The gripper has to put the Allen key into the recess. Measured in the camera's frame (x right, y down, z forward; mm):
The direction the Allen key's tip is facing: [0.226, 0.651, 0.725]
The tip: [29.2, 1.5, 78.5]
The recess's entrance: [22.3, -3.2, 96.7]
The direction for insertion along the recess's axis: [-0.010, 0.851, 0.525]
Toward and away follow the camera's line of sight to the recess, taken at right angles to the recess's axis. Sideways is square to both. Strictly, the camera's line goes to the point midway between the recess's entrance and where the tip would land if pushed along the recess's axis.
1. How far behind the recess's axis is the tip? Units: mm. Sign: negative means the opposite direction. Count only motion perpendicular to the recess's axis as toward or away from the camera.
-15

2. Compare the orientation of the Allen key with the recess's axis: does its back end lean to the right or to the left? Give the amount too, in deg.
Left, 8°

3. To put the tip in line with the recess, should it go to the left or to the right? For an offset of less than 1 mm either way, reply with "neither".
Left

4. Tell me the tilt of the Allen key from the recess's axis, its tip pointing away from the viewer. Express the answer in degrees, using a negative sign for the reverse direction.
20
